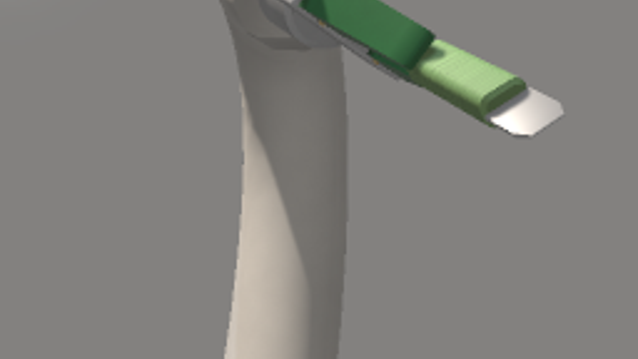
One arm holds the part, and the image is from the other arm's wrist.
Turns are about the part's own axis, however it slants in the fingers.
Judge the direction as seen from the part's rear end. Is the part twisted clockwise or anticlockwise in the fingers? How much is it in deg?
Anticlockwise, 27°
